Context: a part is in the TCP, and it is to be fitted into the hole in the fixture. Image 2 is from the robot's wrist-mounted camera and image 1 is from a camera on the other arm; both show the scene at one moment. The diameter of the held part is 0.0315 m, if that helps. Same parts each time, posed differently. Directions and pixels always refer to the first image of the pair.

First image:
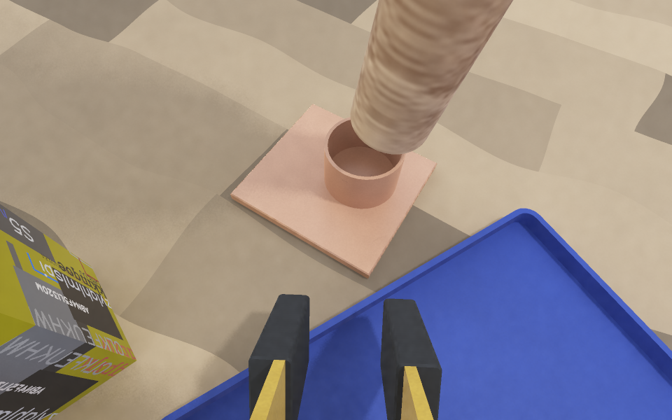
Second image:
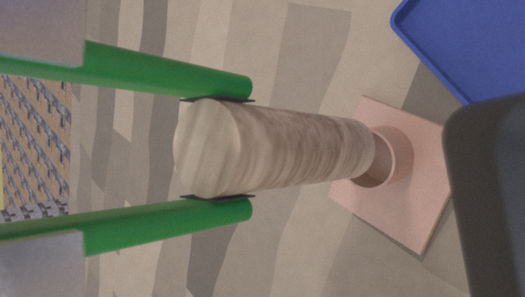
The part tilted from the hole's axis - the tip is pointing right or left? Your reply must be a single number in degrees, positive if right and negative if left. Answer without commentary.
-7.1
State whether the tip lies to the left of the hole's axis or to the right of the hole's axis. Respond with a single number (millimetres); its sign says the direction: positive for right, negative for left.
8
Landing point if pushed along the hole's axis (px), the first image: [384, 146]

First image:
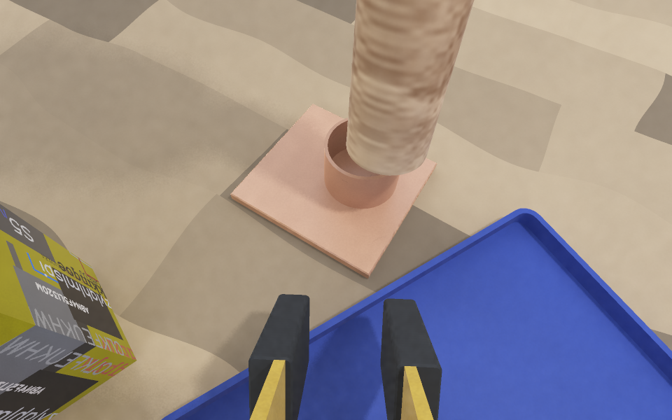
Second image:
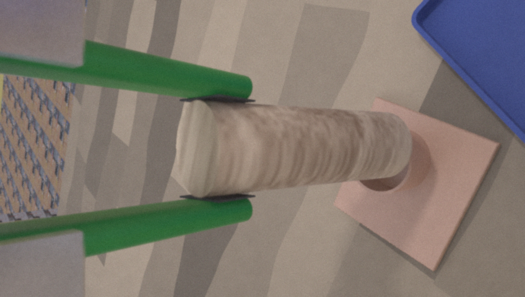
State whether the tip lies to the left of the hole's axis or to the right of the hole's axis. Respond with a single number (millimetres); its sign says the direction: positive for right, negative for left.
9
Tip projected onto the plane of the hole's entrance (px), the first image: [383, 162]

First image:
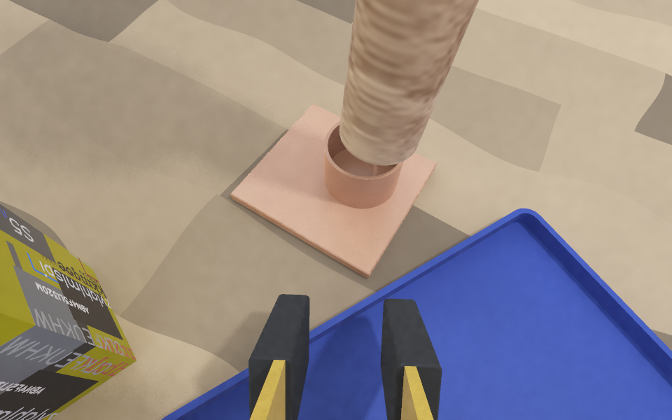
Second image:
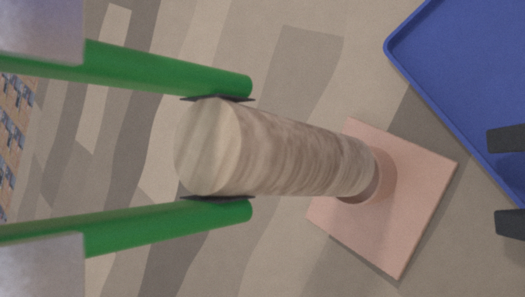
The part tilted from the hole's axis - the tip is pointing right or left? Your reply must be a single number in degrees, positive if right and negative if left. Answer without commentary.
-3.1
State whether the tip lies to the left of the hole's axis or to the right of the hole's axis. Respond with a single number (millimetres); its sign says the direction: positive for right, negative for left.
5
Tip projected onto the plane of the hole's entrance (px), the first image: [375, 152]
